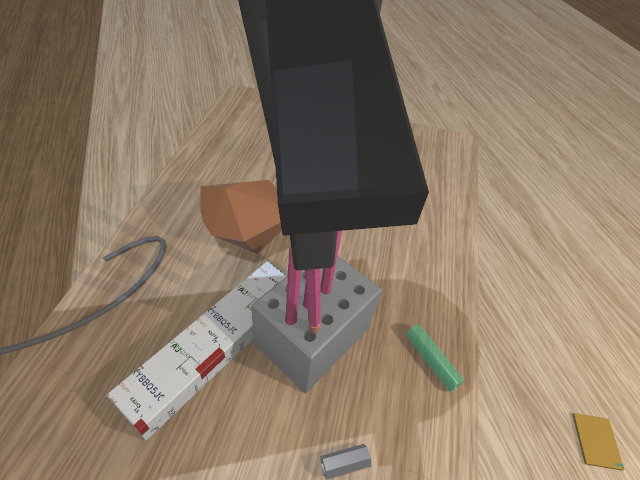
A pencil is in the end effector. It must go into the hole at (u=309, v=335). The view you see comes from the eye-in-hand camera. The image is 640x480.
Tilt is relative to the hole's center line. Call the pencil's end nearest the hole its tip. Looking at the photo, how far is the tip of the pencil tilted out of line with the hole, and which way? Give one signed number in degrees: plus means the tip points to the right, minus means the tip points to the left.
4°

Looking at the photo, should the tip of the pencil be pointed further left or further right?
It should be pointed further left.

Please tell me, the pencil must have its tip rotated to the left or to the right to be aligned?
To the left.

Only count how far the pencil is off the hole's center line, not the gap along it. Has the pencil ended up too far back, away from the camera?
Yes

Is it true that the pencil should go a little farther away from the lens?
No

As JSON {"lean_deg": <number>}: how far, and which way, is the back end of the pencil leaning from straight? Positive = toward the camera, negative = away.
{"lean_deg": 11}

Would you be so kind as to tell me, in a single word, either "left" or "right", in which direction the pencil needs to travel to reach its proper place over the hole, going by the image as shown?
left

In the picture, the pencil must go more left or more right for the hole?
More left
